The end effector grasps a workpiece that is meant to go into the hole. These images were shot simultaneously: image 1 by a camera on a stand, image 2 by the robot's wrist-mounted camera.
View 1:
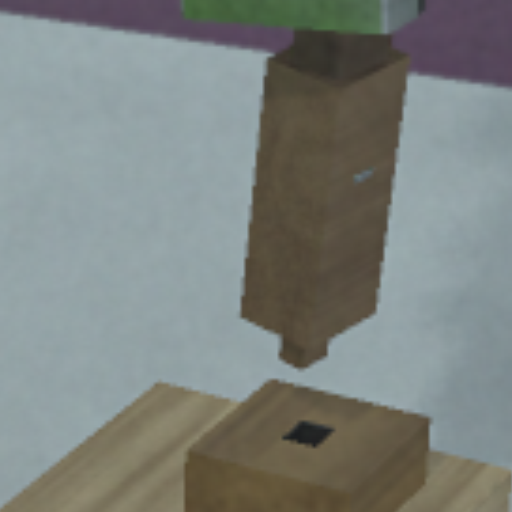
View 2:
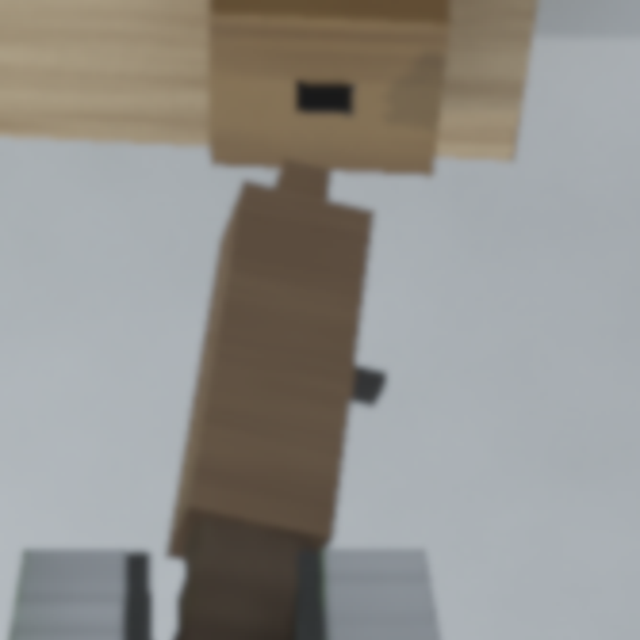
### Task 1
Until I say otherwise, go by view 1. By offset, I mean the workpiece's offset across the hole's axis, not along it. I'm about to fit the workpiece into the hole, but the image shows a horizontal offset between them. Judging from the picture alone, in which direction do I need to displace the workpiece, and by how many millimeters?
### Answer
Right, 0.9 mm.

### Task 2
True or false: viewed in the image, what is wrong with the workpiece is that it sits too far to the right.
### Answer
False

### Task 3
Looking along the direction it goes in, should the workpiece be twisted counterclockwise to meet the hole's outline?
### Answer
Yes.

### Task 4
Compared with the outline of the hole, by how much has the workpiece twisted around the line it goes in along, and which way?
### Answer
Clockwise, 13°.

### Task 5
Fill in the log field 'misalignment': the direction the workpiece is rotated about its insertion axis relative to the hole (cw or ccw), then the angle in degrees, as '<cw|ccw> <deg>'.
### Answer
cw 13

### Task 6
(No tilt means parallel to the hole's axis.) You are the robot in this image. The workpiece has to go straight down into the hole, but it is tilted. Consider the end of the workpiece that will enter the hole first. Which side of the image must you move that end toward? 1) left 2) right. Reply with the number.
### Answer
2

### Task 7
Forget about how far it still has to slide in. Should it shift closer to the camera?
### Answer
No

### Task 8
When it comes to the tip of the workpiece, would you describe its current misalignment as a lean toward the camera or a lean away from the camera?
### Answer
Away

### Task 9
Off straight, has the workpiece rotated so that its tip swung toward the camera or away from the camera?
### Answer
Away from the camera

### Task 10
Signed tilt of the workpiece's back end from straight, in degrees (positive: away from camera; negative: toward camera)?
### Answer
-6°
